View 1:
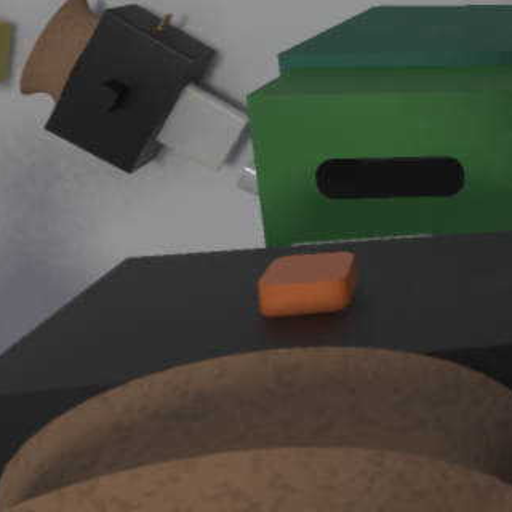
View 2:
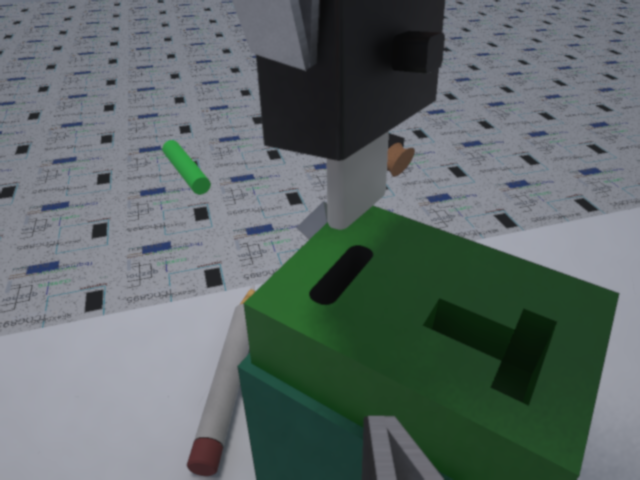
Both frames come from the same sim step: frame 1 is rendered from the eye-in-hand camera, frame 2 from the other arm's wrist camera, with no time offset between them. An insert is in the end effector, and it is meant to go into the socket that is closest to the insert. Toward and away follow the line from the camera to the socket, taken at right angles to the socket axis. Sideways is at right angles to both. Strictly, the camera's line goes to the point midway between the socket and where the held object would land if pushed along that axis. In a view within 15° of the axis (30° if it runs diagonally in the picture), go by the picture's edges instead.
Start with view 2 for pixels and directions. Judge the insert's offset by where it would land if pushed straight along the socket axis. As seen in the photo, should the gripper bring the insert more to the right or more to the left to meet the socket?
It should bring it more to the left.
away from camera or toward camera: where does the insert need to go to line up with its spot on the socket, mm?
away from camera, 2.1 mm
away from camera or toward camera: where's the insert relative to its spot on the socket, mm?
toward camera, 2.1 mm
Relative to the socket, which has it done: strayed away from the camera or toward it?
toward
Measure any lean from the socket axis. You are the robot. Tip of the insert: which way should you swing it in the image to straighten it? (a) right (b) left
b
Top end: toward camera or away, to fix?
toward
